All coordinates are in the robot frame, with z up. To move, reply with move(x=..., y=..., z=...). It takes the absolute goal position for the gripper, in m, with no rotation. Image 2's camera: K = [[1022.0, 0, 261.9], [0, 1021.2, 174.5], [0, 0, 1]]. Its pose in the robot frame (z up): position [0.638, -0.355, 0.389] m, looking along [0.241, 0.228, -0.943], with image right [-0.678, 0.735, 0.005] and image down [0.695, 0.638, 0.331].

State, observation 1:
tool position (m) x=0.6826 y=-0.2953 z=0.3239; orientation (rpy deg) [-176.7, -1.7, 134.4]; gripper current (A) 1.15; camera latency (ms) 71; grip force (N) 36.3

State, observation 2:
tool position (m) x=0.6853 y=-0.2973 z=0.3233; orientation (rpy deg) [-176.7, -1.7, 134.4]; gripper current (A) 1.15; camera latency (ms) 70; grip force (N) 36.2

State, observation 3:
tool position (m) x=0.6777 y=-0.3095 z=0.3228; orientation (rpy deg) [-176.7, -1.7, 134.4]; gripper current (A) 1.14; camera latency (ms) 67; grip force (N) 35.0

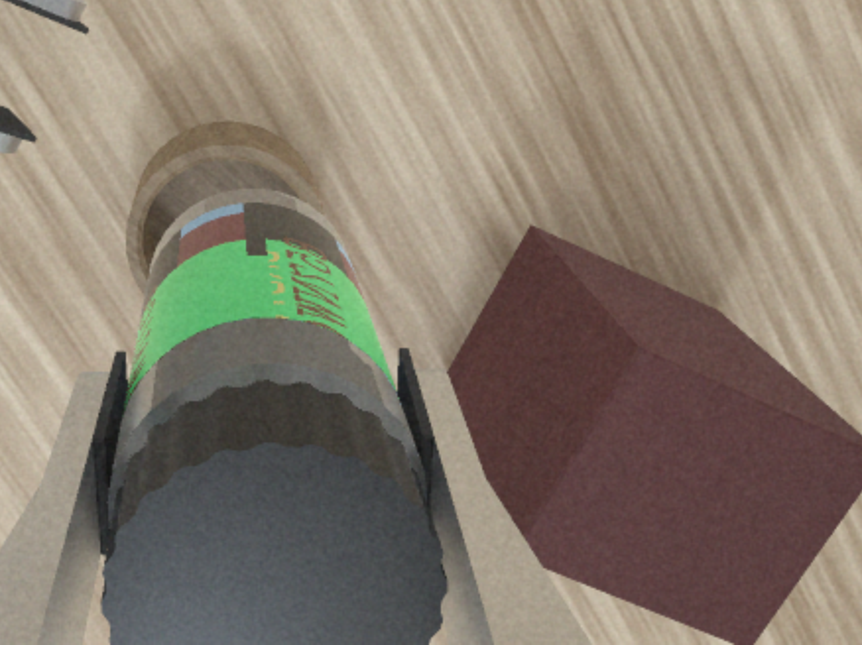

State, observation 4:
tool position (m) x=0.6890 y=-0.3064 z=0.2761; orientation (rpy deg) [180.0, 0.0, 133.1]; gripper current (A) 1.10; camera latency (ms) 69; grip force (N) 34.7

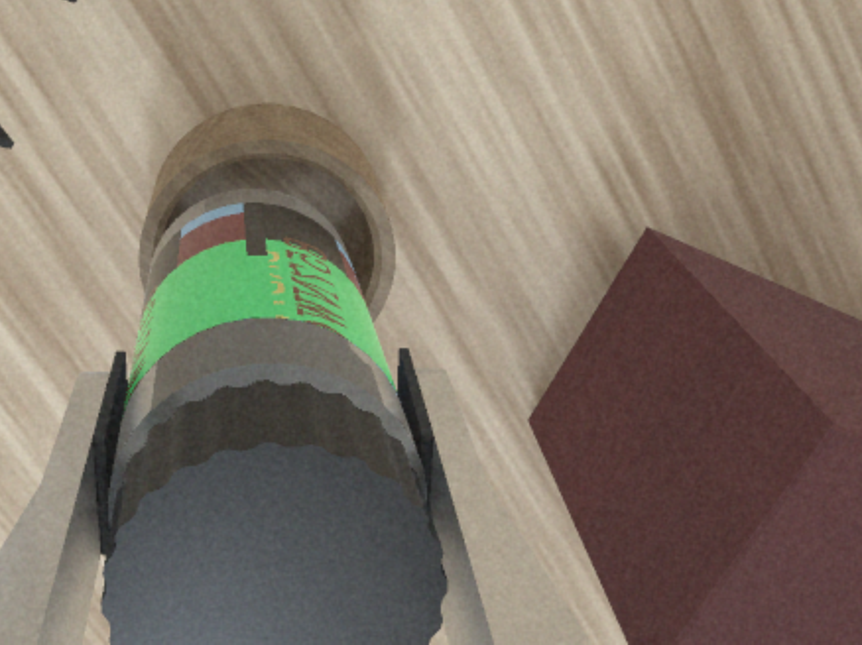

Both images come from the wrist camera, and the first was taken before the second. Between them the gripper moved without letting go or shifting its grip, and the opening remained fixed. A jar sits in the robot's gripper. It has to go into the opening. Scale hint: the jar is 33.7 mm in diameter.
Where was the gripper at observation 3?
x=0.6777 y=-0.3095 z=0.3228
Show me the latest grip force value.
34.7 N
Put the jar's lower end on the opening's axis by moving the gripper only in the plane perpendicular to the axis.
move(x=0.6871, y=-0.3042, z=0.2761)
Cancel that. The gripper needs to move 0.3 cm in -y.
move(x=0.6890, y=-0.3094, z=0.2761)
